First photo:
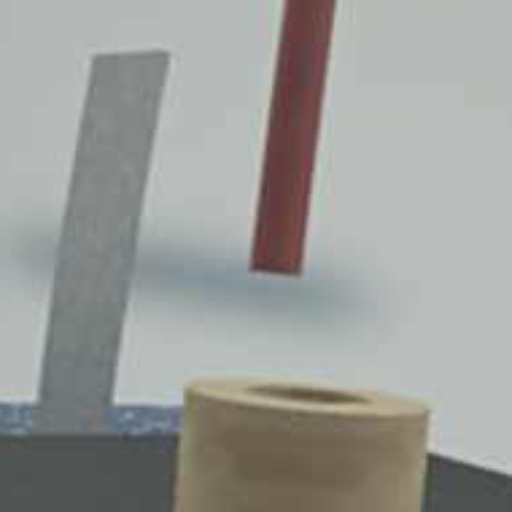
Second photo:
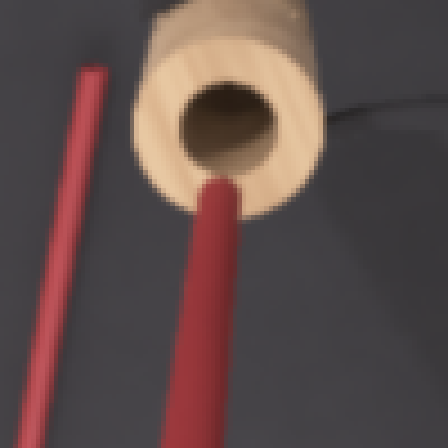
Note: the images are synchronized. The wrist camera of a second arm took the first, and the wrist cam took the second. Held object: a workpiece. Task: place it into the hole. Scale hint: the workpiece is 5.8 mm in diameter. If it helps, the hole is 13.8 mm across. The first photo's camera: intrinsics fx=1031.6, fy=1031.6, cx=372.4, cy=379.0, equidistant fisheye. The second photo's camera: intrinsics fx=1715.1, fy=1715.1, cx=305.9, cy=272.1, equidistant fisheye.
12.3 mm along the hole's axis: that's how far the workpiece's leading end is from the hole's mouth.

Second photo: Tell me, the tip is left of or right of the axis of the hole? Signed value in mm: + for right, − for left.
-0.7

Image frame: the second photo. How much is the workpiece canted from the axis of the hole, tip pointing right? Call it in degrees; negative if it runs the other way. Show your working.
Tip at x=220, y=197
50 mm back along its center line: x=203, y=349
If it were straight, that would be at x=212, y=356
The difference has a component of 9.5 px left
At about 9.52 px/mm, that's 9.5 / 9.52 = 1.0 mm
Its rear end leans asin(1.0 / 50) = 1° that way, so its tip points right
=> 1

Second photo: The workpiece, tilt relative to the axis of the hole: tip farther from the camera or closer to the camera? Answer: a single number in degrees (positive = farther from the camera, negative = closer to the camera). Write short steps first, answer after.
Tip at x=220, y=197
50 mm back along its center line: x=203, y=349
If it were straight, that would be at x=212, y=356
The difference has a component of 6.5 px closer to the camera
At about 8.64 px/mm, that's 6.5 / 8.64 = 0.8 mm
Its rear end leans asin(0.8 / 50) = 1° that way, so its tip points farther from the camera
=> 1

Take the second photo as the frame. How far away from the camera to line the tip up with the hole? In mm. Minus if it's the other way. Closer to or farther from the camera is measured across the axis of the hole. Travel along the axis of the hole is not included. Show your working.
The second photo: tip at x=220, y=197, hole at x=228, y=129
The first photo: tip at x=275, y=274, hole at x=308, y=394
Let g be the gap along the axis, d the offset away from the second photo's camera, and s the offset to the right in the second photo
s ≈ -0.7 mm
In the second photo it looks 9.0 mm out along the axis: 0.3 g + 0.95 d = 9.0
In the first photo it looks 12.6 mm out along the axis: 0.99 g + 0.05 d - 0.1 s = 12.6
Solving: g = 12.4 mm, d = 5.6 mm
=> -5.6

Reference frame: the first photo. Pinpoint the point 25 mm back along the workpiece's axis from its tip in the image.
x=303, y=48

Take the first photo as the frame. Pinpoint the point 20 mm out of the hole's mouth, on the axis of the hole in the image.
x=326, y=205

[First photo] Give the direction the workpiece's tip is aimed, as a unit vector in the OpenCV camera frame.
[-0.12, 0.99, 0.08]

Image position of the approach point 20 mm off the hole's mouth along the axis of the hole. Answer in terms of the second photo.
x=226, y=176

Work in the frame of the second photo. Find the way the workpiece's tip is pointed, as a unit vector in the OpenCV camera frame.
[-0.01, -0.36, 0.93]

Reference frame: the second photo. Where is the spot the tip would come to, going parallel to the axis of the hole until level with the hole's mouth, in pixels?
x=221, y=167

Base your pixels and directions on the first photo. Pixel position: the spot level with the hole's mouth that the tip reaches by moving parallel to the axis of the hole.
x=264, y=387

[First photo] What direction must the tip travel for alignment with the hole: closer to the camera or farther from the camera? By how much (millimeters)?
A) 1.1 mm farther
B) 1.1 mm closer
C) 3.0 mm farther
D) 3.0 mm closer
D

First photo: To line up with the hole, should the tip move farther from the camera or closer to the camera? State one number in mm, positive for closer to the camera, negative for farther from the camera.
3.0
